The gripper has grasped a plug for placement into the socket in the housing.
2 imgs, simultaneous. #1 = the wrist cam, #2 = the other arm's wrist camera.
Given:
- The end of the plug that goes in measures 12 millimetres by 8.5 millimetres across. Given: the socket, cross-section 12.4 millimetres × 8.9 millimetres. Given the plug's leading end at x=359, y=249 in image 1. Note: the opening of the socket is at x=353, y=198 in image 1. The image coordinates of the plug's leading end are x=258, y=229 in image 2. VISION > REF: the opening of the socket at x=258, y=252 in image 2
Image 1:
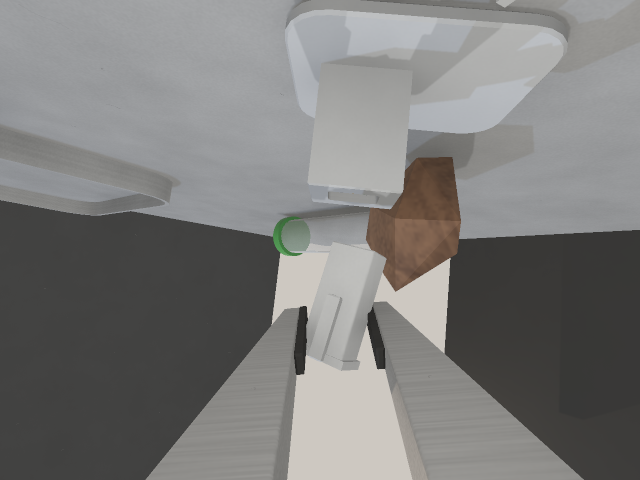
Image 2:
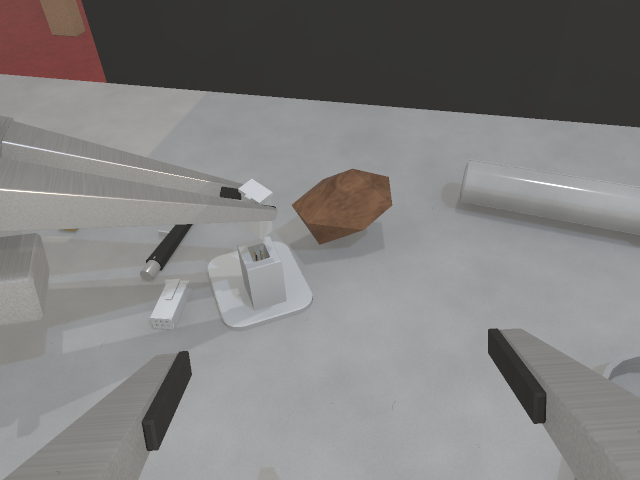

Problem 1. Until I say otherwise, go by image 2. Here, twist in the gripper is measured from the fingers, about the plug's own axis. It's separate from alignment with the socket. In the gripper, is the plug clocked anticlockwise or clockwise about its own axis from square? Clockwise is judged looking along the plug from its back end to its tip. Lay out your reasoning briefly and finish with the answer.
Across its tip, its midline runs from x=252, y=234 to x=264, y=224
Square in the fingers, that would run from x=250, y=231 to x=266, y=227
So it's rolled about 30° anticlockwise
So: anticlockwise

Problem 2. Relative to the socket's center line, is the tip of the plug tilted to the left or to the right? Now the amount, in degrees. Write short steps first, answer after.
Tip at x=258, y=229
20 mm back along its center line: x=256, y=202
If it were straight, that would be at x=253, y=196
The difference has a component of 1.7 px to the right
At about 2.11 px/mm, that's 1.7 / 2.11 = 0.8 mm
Its back end leans asin(0.8 / 20) = 2° that way, so its tip points to the left
So: 2° left

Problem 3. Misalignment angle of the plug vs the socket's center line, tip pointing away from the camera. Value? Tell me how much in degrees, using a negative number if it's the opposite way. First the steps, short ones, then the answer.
If it were straight, the plug would be seen about 51° from end-on
It's seen about 40° from end-on
Its back end leans 51 - 40 = 11° nearer to the camera, so its tip points further from the camera
So: 11

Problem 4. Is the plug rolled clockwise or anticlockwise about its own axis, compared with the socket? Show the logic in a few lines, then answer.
Across its tip, its midline runs from x=252, y=234 to x=264, y=224
Matched to the socket, that would run from x=250, y=231 to x=266, y=227
So it's rolled about 30° anticlockwise
So: anticlockwise

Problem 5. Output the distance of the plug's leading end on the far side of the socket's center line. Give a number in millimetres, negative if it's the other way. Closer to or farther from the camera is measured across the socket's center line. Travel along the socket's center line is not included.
3.4
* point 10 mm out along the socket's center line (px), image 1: x=349, y=237
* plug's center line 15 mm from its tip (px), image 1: x=341, y=307
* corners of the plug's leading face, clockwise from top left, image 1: x=331, y=240, x=374, y=250, x=387, y=258, x=347, y=248
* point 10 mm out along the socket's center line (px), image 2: x=256, y=237
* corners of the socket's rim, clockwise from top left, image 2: x=247, y=247, x=263, y=242, x=270, y=257, x=253, y=262
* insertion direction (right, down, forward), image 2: [0.05, 0.76, 0.65]
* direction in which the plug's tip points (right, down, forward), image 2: [-0.03, 0.63, 0.78]
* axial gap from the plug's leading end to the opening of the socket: 12.3 mm
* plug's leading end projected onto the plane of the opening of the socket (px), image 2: x=261, y=247
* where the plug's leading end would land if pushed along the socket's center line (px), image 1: x=364, y=201
